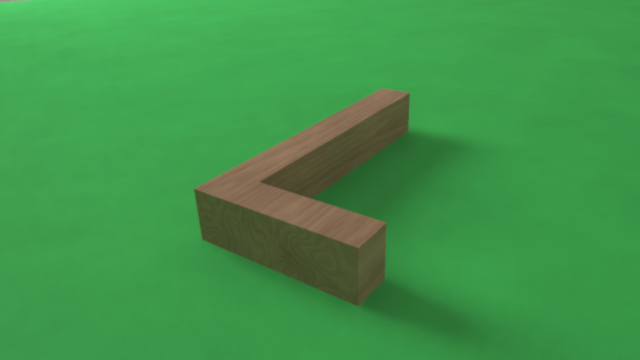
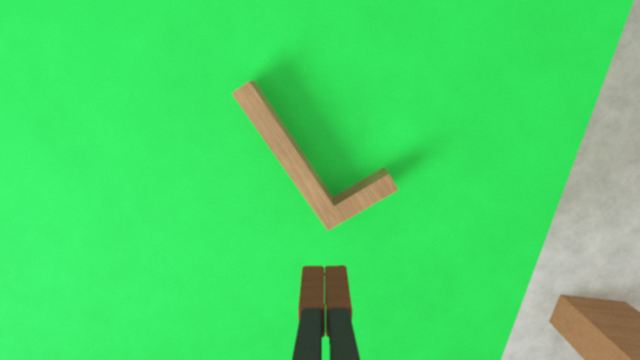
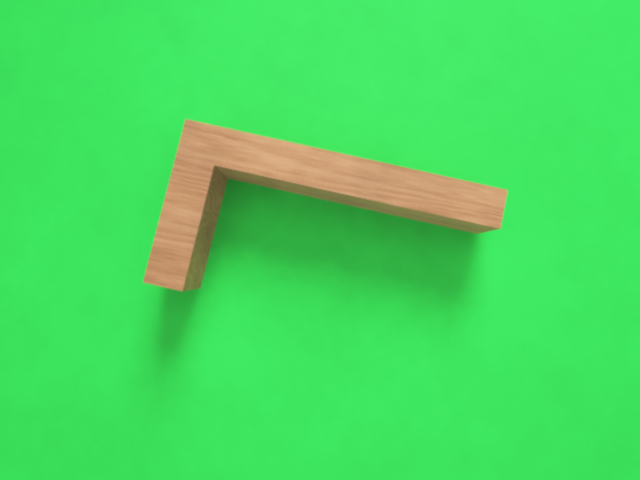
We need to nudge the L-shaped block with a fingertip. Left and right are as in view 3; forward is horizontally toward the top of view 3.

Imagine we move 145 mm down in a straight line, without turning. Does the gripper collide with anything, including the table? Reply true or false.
false
